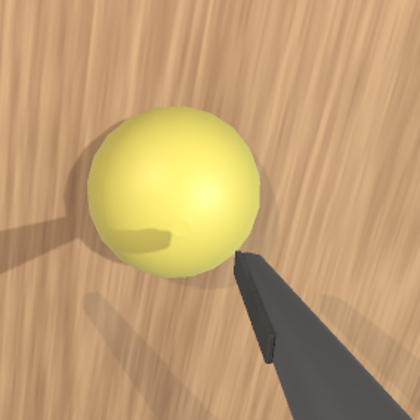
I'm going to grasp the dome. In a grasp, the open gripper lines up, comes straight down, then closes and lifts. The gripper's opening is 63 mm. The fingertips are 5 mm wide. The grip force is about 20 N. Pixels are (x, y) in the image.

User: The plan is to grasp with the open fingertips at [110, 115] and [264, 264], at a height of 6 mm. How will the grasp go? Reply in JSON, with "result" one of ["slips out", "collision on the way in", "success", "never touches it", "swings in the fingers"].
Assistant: {"result": "success"}
